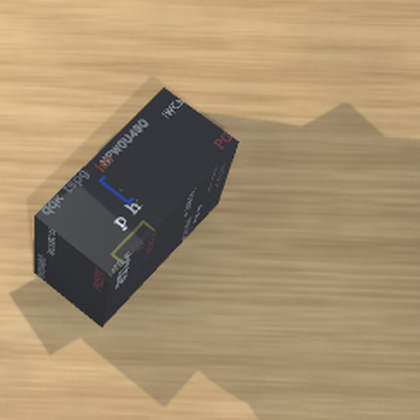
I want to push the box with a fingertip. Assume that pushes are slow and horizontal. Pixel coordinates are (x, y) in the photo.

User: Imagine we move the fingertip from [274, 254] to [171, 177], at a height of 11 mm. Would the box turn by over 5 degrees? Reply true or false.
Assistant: true
